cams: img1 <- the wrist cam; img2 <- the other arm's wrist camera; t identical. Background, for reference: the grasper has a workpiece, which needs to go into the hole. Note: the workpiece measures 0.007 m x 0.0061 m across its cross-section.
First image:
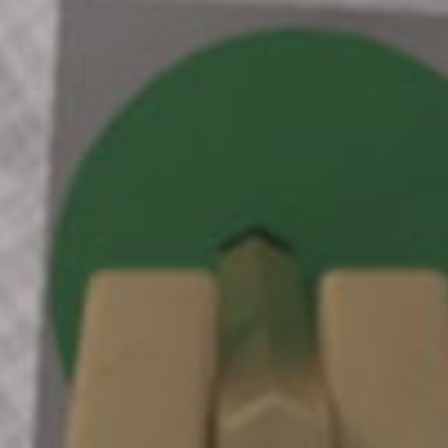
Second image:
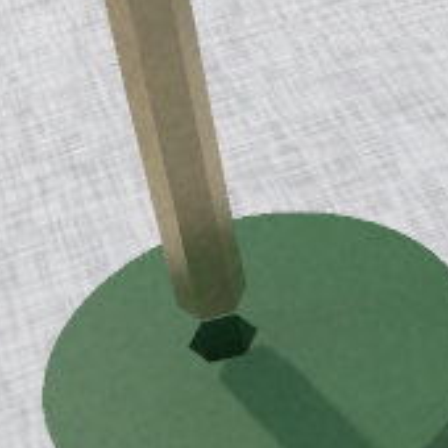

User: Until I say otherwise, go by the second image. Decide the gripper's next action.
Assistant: Turn the workpiece 3° clockwise, as seen from its tail end. Then push it straight in.

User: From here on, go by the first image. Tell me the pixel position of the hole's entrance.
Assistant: [256, 268]

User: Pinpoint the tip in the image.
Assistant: [255, 276]

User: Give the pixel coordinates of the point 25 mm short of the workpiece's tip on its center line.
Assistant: [260, 327]

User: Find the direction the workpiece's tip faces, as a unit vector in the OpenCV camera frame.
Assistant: [-0.02, 0.05, 1.00]

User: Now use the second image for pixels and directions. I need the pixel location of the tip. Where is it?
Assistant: [212, 299]

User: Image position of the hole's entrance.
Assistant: [223, 338]

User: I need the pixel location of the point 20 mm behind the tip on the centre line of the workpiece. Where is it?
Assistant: [175, 133]

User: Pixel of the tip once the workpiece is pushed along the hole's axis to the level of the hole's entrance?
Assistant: [222, 337]

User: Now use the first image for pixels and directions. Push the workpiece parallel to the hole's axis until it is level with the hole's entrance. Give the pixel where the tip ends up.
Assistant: [255, 267]

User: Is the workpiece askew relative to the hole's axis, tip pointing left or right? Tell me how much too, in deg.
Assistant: 1° left

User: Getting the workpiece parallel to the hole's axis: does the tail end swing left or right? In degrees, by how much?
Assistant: 1° left
